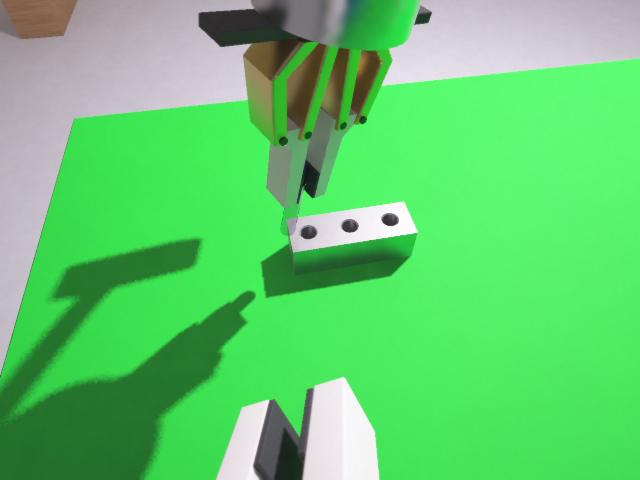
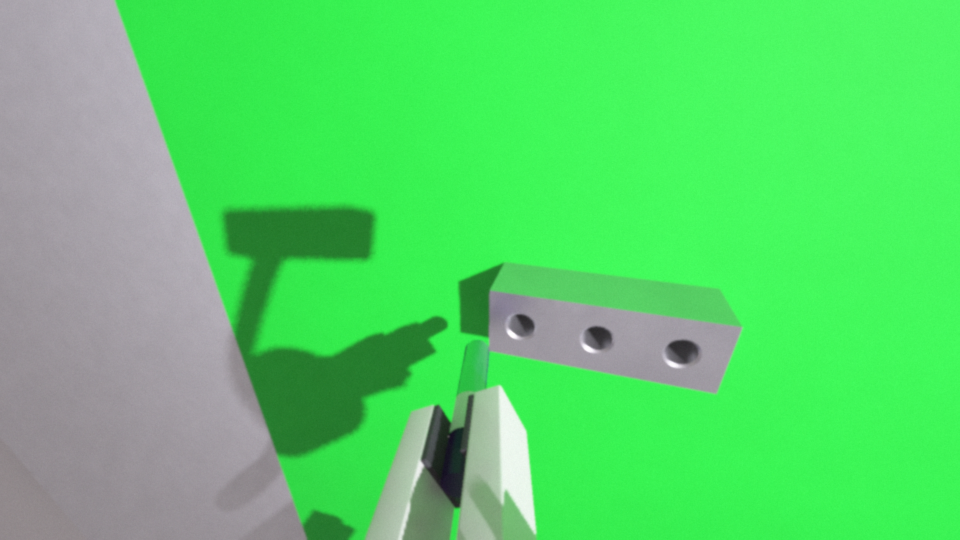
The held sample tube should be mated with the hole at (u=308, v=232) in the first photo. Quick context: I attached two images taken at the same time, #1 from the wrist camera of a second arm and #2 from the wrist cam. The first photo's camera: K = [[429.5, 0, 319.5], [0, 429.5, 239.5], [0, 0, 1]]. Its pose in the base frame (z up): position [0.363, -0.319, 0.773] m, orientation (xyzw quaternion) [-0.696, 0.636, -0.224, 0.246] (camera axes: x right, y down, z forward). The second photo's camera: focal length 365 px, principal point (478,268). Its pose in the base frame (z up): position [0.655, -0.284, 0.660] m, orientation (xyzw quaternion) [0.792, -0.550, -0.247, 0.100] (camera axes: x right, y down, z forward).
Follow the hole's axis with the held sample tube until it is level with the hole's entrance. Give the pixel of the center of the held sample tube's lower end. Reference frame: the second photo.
(485,332)

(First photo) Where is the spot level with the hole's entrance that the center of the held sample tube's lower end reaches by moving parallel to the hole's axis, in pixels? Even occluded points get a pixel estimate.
(288,241)

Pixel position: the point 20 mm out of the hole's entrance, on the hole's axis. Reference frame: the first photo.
(307,213)

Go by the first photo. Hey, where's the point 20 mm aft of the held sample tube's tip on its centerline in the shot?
(291,210)

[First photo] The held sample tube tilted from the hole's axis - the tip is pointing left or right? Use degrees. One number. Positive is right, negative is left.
-11

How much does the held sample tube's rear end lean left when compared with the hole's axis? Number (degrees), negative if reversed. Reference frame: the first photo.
-11

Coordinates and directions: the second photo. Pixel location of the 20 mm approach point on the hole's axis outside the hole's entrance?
(511,356)

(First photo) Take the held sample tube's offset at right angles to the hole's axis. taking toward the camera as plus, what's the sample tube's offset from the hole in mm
+7.9 mm

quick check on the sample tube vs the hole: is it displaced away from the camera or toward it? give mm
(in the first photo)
toward the camera, 7.9 mm

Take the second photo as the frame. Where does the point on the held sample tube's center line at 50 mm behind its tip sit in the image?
(463,455)

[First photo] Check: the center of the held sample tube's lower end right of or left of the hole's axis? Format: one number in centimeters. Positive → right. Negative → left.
-1.48

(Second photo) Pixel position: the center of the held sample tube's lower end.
(477,348)

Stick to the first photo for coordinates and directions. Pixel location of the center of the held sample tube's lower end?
(287,231)

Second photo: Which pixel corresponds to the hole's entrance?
(520,326)

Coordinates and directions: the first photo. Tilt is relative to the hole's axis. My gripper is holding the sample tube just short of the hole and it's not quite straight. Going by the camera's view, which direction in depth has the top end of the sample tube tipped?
Away from the camera

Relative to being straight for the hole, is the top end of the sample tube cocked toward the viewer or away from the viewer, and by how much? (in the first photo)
Away from the viewer, 3°

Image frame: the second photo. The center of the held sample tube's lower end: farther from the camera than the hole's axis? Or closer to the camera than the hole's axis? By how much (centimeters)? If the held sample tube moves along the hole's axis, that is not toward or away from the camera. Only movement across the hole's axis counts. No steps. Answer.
Farther, 1.00 cm

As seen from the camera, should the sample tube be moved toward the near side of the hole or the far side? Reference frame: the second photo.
near

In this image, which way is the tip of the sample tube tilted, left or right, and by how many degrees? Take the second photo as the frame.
Left, 11 degrees

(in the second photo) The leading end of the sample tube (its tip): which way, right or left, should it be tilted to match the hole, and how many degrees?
Right, 11°

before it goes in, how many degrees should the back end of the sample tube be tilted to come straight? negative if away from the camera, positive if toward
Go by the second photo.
-5°

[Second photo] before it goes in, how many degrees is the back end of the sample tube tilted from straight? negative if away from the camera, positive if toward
+5°
